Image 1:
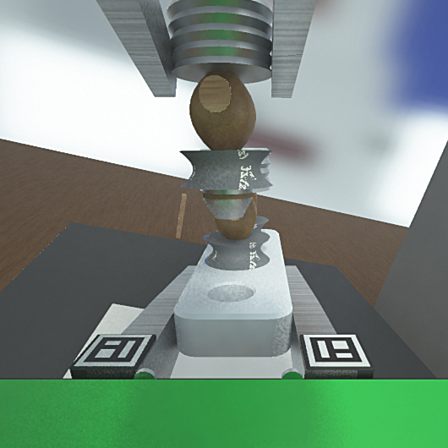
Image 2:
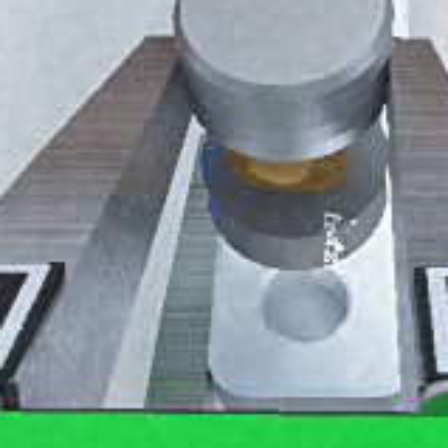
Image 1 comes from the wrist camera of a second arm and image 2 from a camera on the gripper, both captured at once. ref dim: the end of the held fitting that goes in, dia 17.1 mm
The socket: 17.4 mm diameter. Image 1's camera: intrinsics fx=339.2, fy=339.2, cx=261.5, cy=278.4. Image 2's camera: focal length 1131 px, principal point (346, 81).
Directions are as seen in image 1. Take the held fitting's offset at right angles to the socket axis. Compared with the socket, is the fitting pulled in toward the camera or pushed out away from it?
Pushed out

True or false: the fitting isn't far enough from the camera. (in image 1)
False
